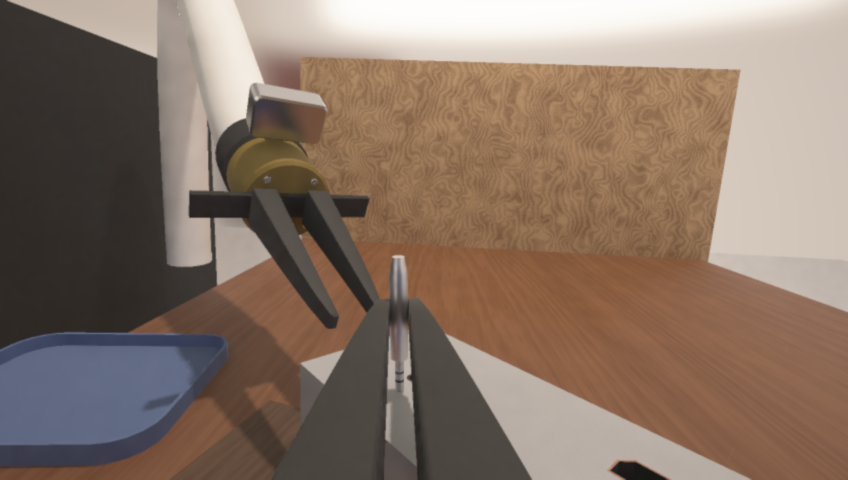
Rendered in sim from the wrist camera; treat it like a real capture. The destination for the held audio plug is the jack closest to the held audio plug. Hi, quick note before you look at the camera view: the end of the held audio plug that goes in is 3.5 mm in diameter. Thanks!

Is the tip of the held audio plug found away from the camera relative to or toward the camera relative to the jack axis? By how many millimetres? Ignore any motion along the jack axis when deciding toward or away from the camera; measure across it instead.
toward, 10.4 mm

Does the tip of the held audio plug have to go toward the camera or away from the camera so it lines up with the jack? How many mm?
away, 10.4 mm

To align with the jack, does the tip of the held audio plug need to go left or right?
right

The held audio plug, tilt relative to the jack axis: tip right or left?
right

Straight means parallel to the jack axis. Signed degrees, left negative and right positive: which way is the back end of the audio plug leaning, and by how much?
-3°

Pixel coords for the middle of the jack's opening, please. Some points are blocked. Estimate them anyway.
[414, 377]

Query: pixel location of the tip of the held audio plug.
[399, 390]

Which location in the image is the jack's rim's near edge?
[414, 380]

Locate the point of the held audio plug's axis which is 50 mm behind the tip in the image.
[398, 267]

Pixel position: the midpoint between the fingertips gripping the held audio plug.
[398, 309]

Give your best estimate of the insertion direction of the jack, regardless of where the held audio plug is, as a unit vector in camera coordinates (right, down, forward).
[-0.04, 0.98, 0.17]

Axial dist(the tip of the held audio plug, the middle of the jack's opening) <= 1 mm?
yes

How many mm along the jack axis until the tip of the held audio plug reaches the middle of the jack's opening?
0.2 mm

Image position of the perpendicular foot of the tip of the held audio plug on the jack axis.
[414, 377]

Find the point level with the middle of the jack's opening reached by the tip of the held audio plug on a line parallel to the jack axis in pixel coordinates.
[399, 390]
